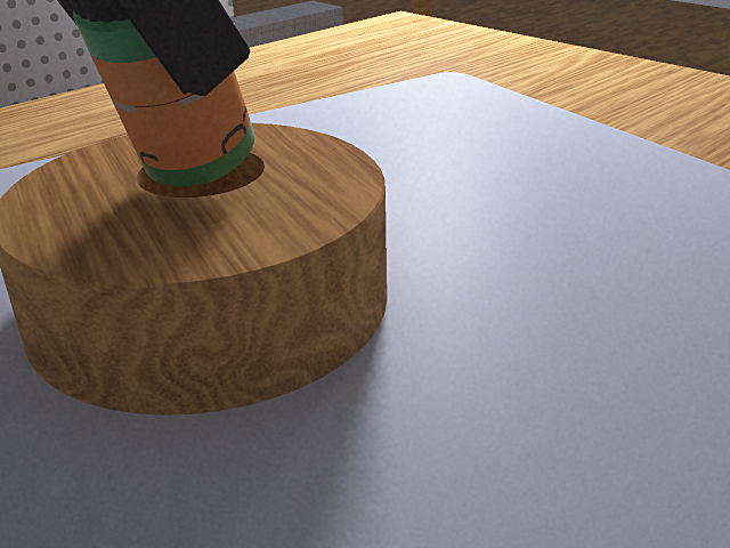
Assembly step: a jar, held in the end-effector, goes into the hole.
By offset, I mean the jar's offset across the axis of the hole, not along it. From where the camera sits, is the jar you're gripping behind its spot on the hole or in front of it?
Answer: In front
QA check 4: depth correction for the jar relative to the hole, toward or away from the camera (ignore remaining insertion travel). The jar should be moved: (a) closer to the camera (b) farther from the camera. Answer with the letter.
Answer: b
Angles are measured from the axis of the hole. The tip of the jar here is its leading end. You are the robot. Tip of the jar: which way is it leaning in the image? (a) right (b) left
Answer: a
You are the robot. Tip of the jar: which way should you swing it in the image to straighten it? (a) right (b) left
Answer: b
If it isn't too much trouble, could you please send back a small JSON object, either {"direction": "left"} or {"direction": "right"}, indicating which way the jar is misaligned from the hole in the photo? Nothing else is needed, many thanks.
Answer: {"direction": "right"}
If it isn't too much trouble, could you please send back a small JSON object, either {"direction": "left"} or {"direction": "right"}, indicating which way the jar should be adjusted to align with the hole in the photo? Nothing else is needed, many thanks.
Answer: {"direction": "left"}
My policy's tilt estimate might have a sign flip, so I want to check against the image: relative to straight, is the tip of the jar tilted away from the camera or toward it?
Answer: The tip is tilted away from the camera.
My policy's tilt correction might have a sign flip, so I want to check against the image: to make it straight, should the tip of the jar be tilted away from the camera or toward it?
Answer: The tip should be tilted toward the camera.
